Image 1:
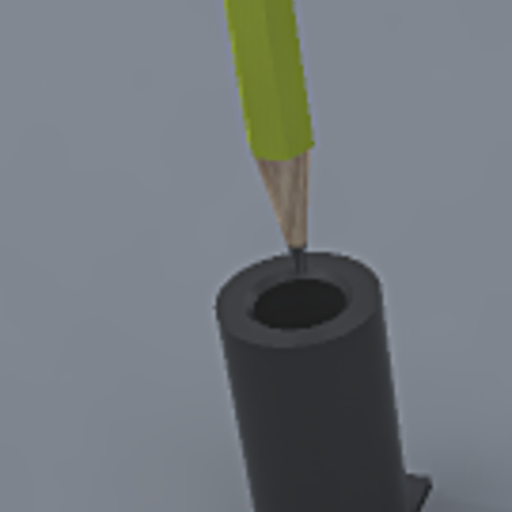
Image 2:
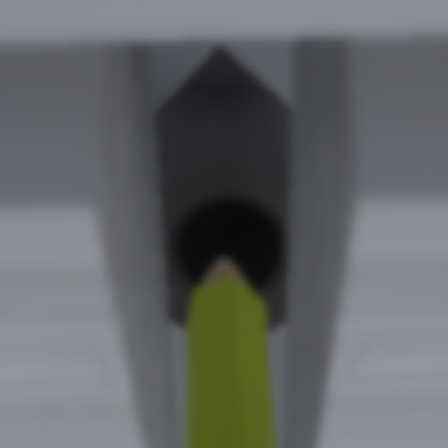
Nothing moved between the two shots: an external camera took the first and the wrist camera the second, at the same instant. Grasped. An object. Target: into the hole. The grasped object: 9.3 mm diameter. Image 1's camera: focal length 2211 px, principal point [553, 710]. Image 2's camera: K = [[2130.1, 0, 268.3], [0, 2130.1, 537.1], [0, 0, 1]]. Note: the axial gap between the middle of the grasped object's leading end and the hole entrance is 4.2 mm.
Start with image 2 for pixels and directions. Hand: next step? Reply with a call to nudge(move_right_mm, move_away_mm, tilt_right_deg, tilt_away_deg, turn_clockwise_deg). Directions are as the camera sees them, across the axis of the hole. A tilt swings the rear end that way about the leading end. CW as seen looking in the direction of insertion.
nudge(0.7, 0.8, 0, 0, 0)
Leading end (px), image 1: [301, 272]
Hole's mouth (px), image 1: [298, 298]
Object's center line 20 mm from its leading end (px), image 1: [280, 141]
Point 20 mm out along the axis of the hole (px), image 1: [277, 169]
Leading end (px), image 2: [223, 258]
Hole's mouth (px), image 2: [229, 253]
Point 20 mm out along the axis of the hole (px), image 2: [231, 309]
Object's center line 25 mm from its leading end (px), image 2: [226, 331]
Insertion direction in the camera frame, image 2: [-0.03, -0.44, 0.90]
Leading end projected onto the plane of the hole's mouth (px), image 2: [223, 247]
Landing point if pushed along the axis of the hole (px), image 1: [305, 299]
